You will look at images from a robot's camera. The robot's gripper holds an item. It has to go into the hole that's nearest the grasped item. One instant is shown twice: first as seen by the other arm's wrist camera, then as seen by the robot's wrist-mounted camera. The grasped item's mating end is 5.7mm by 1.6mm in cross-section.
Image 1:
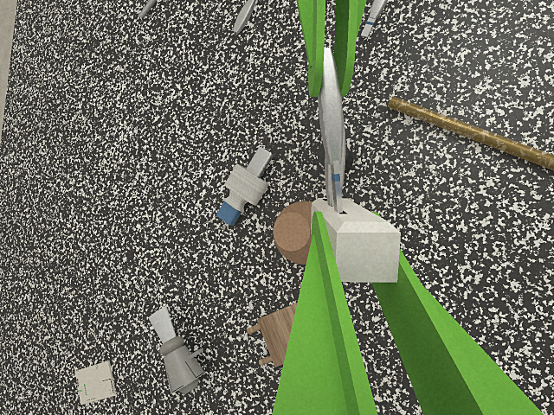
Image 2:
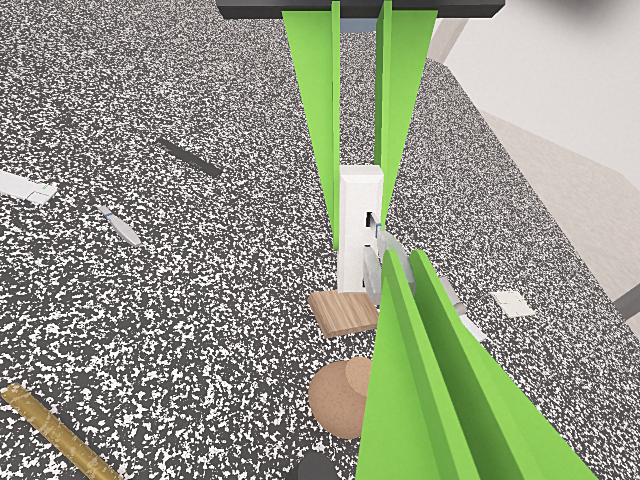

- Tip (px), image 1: [338, 211]
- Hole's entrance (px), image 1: [341, 212]
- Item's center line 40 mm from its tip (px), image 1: [327, 79]
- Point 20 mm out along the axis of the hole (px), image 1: [344, 147]
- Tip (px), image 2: [371, 219]
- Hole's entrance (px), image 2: [369, 219]
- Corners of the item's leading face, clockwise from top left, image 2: [370, 212], [374, 212], [373, 225], [369, 225]
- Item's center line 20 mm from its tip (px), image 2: [385, 243]
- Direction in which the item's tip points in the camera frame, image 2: [-0.11, -0.48, 0.87]
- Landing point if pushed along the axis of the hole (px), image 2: [371, 218]
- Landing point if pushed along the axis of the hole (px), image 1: [338, 212]

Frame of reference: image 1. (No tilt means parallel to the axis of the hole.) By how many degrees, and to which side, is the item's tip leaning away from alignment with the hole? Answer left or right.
6.8 degrees, right

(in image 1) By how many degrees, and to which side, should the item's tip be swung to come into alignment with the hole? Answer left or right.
6.8 degrees, left

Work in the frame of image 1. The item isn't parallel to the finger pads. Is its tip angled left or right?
Right

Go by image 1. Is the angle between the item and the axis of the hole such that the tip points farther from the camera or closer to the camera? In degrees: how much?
0.0 degrees
